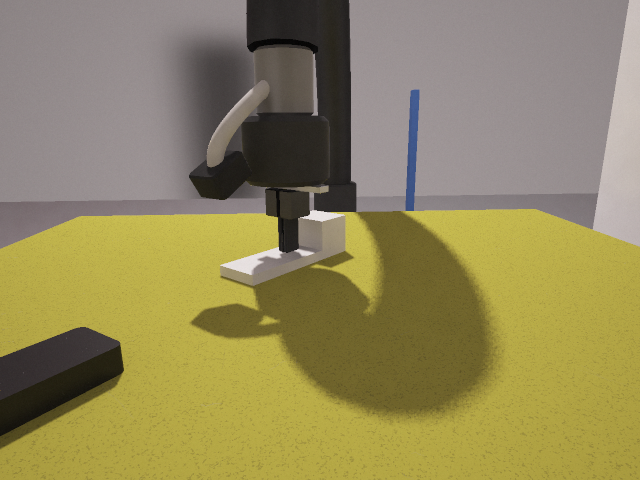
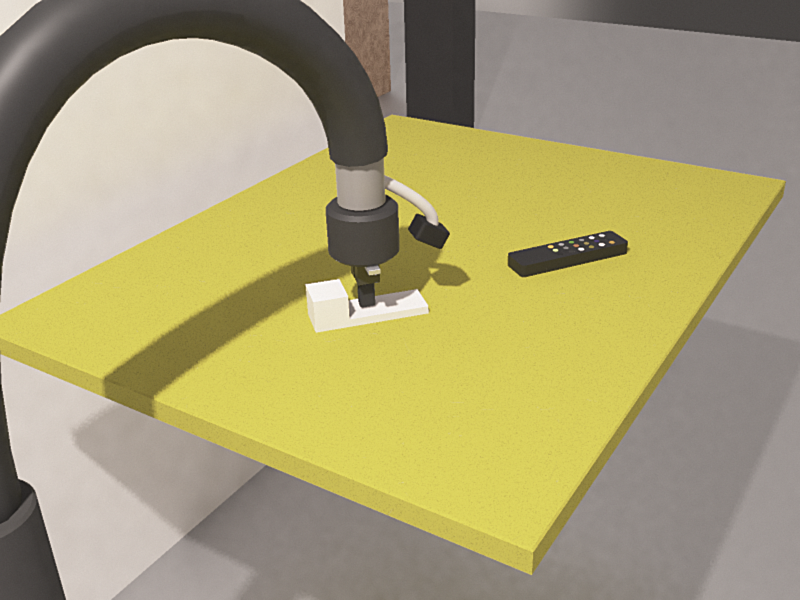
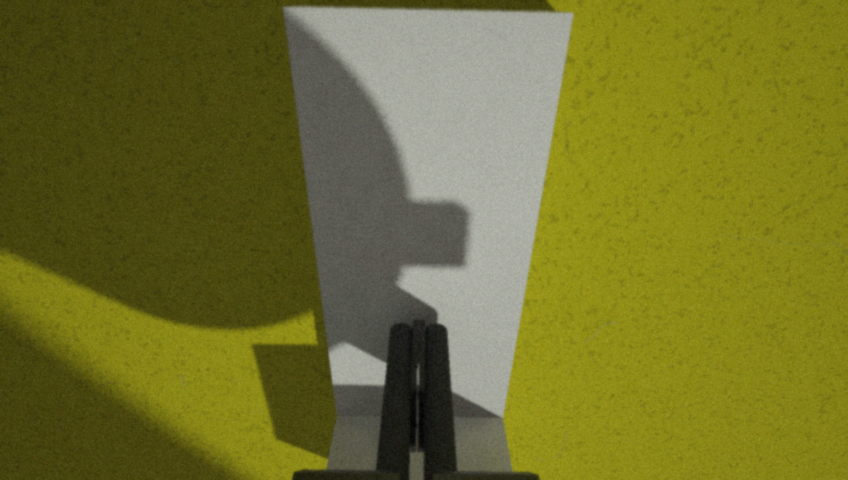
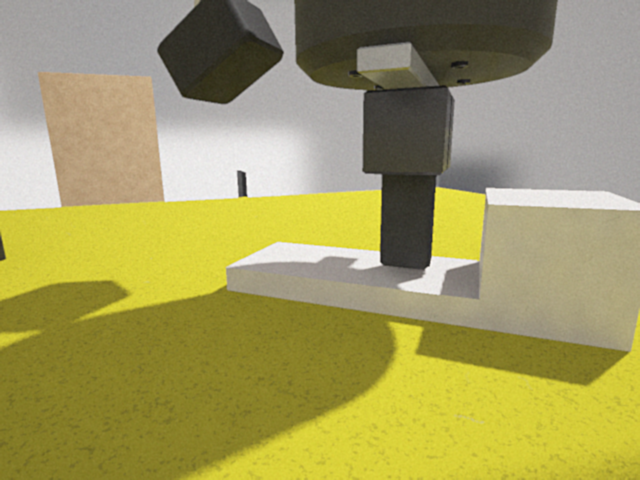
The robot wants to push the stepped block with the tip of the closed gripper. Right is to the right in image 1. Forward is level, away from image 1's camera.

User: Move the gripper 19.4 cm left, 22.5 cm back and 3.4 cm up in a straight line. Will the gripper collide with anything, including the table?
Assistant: No
